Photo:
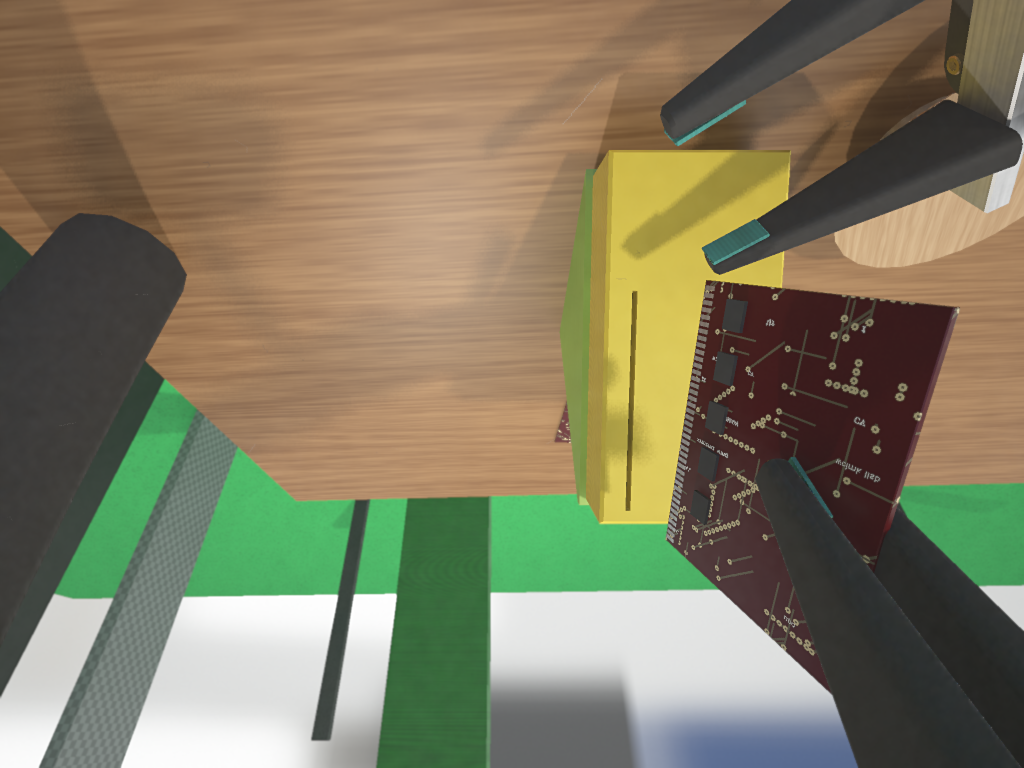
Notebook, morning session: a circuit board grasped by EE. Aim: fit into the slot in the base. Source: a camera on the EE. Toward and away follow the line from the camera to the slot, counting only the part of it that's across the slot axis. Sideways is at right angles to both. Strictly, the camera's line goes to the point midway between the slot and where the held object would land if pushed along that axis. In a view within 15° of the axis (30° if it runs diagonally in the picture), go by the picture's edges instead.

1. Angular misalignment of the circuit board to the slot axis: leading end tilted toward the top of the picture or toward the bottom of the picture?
up
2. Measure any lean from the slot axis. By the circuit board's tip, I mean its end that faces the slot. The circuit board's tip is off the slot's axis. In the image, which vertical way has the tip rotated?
Up
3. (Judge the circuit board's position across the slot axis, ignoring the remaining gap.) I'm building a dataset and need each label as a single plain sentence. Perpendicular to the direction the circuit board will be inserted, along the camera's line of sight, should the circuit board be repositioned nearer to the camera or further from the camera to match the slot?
It should be repositioned nearer to the camera.
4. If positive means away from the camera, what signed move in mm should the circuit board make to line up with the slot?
-6.1 mm
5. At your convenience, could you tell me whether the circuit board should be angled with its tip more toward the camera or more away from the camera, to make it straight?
Away
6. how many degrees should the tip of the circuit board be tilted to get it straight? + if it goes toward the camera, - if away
-20.2°
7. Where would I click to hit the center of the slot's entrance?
(631, 403)
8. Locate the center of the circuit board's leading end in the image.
(685, 420)
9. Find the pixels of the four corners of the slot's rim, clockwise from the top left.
(632, 295), (637, 295), (630, 506), (625, 506)
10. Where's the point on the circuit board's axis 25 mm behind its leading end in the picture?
(750, 454)
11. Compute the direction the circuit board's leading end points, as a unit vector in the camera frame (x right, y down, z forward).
[-0.29, -0.29, 0.91]
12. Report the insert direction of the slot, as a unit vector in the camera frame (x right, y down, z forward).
[0.00, -0.11, 0.99]
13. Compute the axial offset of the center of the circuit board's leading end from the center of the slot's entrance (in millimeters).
34.5
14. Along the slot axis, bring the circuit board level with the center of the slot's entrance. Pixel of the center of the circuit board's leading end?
(648, 404)
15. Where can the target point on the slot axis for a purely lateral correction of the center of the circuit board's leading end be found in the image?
(663, 419)
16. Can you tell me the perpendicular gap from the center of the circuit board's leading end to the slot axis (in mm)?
6.7
